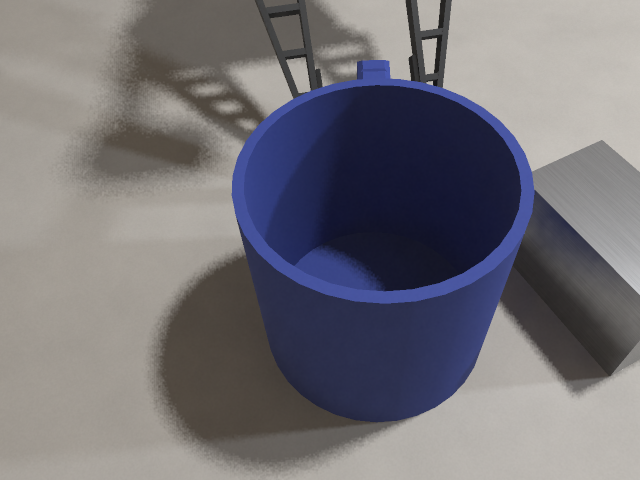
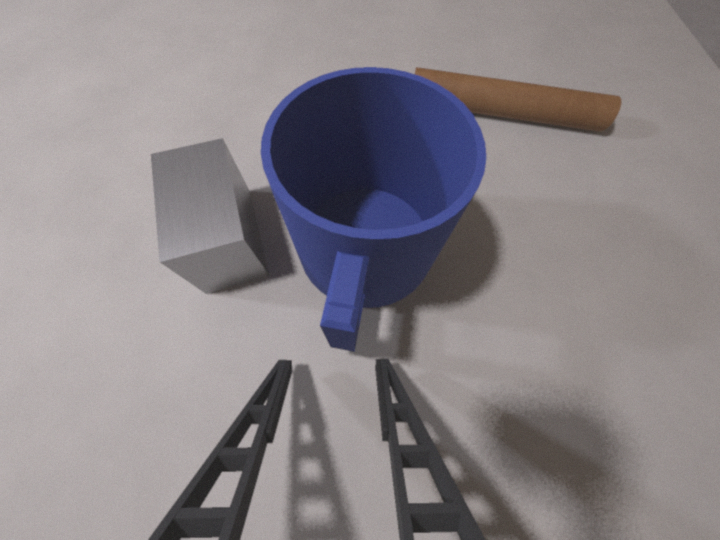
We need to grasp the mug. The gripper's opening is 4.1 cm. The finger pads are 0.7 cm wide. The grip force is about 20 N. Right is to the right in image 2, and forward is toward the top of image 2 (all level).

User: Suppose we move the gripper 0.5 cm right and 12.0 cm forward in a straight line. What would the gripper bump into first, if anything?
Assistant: The mug
